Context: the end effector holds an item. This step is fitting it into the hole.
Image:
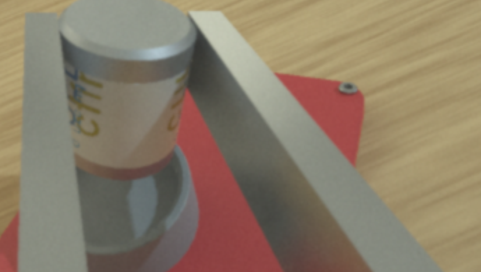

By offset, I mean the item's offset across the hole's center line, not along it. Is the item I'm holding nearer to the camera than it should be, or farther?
It's farther than it should be.
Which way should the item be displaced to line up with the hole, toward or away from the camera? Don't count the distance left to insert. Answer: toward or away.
toward
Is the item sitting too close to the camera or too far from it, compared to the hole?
Too far
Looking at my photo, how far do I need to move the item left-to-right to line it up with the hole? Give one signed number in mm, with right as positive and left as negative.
-6.3 mm
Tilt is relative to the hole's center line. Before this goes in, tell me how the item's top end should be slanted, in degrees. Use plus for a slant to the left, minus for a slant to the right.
+19°
